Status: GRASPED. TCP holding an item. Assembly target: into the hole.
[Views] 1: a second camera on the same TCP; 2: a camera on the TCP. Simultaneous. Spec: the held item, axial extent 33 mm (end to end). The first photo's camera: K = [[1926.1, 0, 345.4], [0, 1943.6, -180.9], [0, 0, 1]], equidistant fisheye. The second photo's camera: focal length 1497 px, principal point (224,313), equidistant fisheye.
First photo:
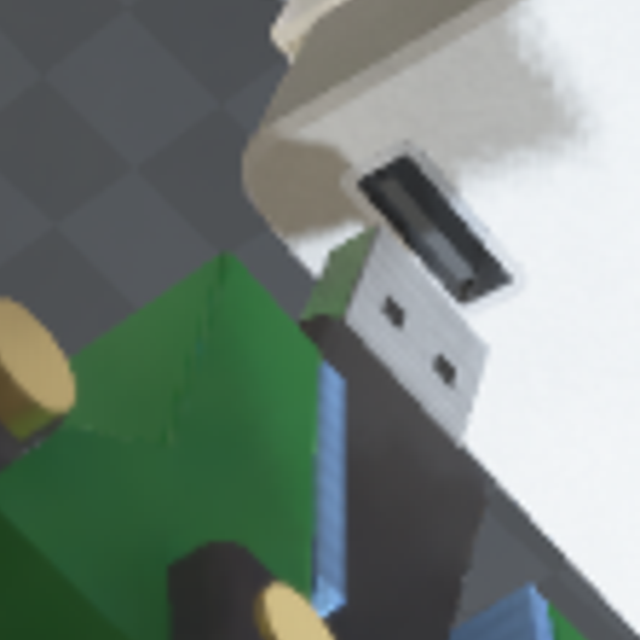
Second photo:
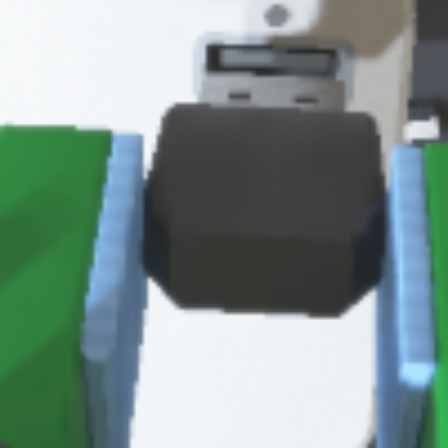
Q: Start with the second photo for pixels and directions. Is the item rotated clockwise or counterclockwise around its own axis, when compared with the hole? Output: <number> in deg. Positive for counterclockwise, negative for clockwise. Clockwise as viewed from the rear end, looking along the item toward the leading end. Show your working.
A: Across its leading end, its midline runs from (201,96) to (343,103)
Matched to the hole, that would run from (201,96) to (343,103)
So it's rolled about 0°
=> 0
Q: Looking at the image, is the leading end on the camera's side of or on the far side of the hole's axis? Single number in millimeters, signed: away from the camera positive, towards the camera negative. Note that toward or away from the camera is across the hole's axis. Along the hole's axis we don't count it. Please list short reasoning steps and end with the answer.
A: The second photo: leading end at (272,100), hole at (273,71)
The first photo: leading end at (411,298), hole at (435,232)
Let g be the gap along the axis, d the offset away from the second photo's camera, and s the offset to the right in the second photo
s ≈ 0.0 mm
In the second photo it looks 2.4 mm out along the axis: 0.33 g + 0.95 d = 2.4
In the first photo it looks 4.6 mm out along the axis: 0.62 g - 0.63 d - 0.47 s = 4.6
Solving: g = 7.4 mm, d = 0.0 mm
=> 0.0
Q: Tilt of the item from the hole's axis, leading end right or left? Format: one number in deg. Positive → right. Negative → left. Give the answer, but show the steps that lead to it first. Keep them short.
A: Leading end at (272,100)
30 mm back along its center line: (262,254)
If it were straight, that would be at (265,255)
The difference has a component of 3.2 px left
At about 15.06 px/mm, that's 3.2 / 15.06 = 0.2 mm
Its rear end leans asin(0.2 / 30) = 0° that way
=> 0
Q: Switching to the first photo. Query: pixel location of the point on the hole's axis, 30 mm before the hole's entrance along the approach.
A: (324,539)
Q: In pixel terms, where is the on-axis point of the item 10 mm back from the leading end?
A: (376,398)
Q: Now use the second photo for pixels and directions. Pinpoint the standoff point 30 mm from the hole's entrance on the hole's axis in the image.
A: (267,209)
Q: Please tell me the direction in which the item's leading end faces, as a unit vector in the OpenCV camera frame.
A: [0.05, -0.47, 0.88]
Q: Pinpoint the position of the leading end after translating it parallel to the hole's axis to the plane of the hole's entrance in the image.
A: (273,71)
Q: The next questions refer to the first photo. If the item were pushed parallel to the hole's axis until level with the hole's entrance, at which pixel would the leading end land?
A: (434,232)
